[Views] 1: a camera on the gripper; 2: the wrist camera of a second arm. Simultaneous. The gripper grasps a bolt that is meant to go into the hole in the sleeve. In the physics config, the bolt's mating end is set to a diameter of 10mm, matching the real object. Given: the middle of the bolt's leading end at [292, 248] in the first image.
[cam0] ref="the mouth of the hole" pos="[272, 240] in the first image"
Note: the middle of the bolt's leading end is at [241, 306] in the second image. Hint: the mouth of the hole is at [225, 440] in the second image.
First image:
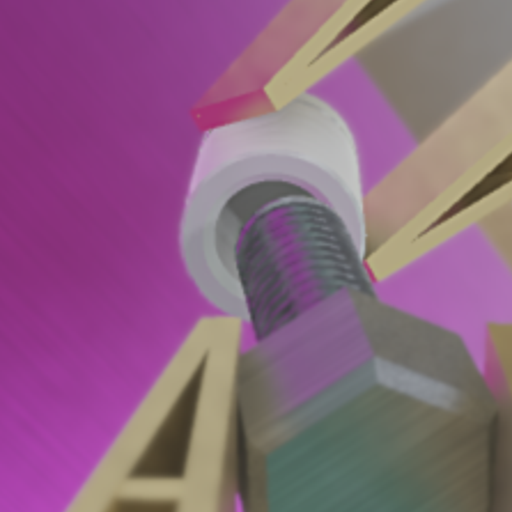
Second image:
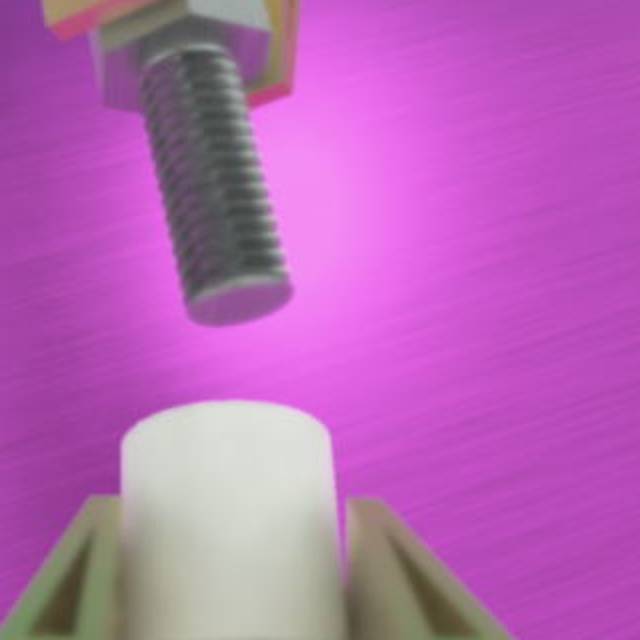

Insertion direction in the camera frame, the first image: [-0.03, -0.17, 0.99]
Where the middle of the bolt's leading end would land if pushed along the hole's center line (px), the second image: [248, 424]
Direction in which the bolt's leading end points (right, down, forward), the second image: [0.20, 0.88, -0.44]
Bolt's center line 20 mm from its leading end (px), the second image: [194, 108]
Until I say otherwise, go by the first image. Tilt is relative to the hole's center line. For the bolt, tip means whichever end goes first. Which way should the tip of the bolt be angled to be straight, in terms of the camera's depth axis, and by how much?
Away from the camera, 5°
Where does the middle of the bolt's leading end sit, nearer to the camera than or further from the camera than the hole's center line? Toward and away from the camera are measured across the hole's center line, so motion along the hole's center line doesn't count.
Nearer
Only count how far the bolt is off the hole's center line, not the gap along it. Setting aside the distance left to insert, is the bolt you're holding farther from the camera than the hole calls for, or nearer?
Nearer
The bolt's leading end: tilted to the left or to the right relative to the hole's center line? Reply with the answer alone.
Left
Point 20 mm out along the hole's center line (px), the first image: [265, 329]
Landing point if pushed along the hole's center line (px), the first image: [294, 206]
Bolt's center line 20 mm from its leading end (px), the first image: [336, 374]
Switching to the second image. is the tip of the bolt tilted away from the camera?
yes
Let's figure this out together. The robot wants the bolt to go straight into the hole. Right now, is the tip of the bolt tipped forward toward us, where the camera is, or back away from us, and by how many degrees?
Back away from us, 6 degrees.
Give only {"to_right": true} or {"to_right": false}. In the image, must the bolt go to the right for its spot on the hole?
{"to_right": false}
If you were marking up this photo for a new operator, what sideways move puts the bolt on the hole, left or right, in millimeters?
Left, 2 mm
